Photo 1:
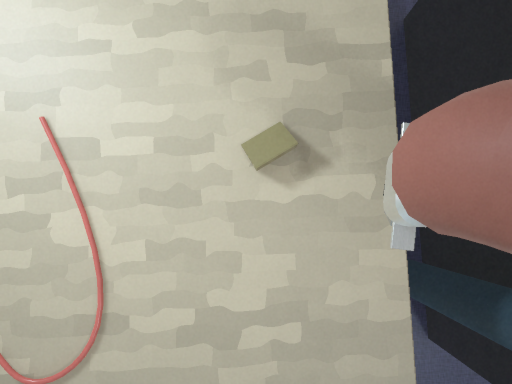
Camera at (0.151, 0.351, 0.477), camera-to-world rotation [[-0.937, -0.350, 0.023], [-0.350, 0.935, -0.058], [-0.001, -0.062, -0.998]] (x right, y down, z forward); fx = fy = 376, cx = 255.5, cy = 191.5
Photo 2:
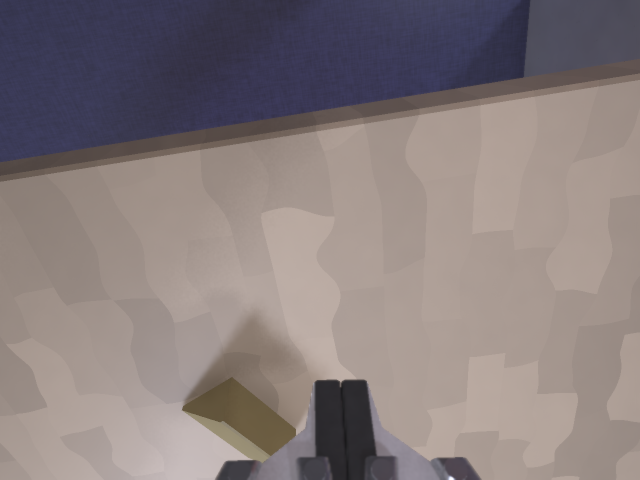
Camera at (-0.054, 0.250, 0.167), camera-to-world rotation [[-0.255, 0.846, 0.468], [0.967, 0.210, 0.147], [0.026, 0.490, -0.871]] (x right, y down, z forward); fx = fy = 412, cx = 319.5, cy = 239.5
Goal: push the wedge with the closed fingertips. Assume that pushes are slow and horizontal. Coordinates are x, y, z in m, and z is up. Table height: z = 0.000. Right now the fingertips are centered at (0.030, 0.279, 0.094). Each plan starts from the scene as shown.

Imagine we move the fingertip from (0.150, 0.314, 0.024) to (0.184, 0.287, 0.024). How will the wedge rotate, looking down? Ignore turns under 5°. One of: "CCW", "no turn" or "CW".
CW

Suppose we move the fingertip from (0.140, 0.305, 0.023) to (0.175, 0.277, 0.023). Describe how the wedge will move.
It slides, and turns clockwise by about 45° (seen from above).
